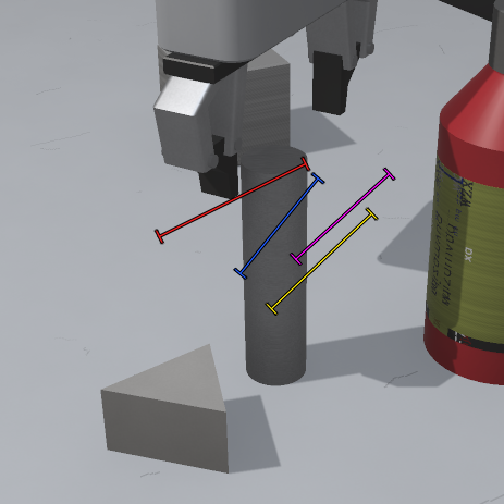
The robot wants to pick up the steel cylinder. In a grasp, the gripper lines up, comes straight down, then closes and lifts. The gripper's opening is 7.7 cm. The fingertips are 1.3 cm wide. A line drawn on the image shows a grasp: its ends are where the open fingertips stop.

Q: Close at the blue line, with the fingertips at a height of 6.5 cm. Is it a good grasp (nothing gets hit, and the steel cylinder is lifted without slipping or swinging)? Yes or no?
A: Yes
